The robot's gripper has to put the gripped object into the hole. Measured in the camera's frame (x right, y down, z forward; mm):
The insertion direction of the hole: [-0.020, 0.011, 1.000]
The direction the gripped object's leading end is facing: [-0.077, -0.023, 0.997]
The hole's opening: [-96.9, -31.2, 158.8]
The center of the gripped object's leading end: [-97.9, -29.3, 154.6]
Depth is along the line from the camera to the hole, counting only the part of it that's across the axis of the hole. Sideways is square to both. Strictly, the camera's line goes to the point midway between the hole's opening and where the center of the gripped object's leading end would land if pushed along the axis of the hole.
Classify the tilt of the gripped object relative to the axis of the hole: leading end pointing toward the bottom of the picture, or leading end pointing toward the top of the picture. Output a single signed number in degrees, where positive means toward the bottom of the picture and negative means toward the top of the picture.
-1
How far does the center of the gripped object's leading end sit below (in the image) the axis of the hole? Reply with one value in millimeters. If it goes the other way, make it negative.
2.2
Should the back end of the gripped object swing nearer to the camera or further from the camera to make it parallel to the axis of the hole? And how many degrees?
4 deg further
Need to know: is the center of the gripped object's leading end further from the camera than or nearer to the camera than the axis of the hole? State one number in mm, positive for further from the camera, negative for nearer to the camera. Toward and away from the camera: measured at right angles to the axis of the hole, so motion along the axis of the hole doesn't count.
0.4
